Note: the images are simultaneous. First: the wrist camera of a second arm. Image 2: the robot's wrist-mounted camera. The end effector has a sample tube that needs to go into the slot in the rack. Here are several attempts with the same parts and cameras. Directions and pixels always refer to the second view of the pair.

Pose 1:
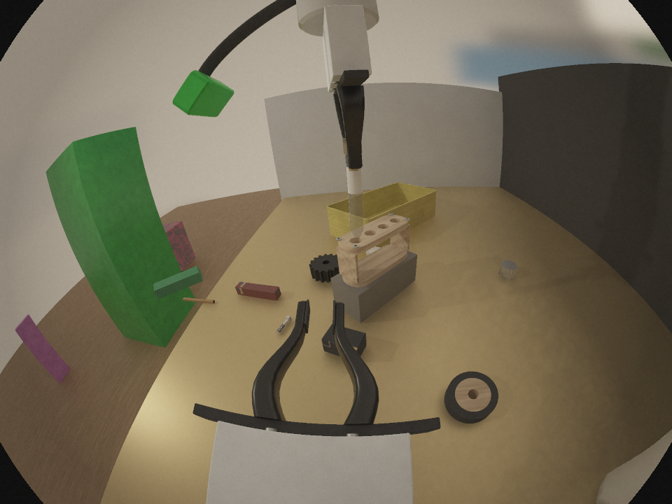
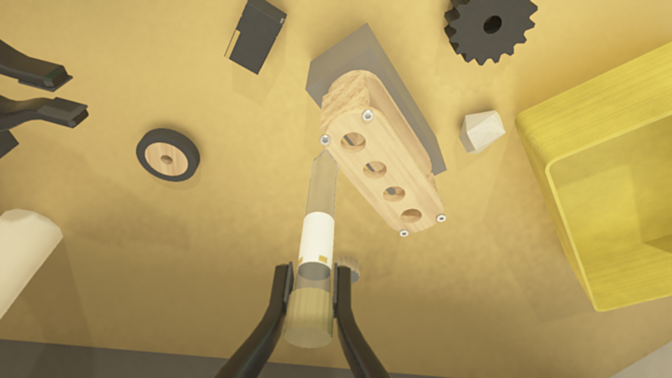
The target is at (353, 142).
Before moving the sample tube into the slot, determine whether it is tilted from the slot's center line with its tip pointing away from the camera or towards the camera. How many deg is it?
towards, 2°

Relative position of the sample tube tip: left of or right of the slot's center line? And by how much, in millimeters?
left, 15 mm

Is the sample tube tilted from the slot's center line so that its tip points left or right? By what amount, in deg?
right, 1°
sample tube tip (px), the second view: (325, 151)
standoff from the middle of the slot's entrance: 9 mm

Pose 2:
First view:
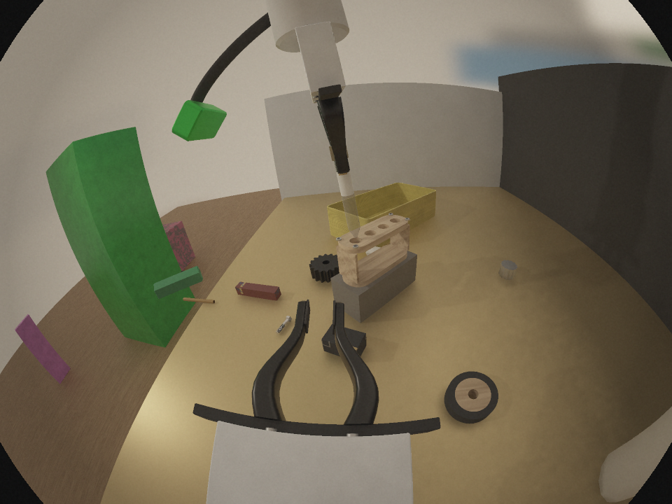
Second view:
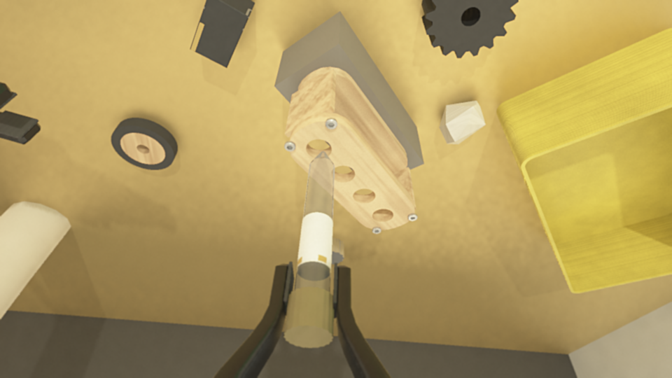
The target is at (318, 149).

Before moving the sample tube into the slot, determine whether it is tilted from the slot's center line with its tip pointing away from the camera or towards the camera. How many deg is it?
away, 5°

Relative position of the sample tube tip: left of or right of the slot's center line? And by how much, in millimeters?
right, 2 mm

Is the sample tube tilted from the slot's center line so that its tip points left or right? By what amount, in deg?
0°

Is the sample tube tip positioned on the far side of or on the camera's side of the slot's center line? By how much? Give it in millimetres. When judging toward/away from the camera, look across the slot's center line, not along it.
far side, 1 mm
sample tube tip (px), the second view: (323, 153)
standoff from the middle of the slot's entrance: 3 mm
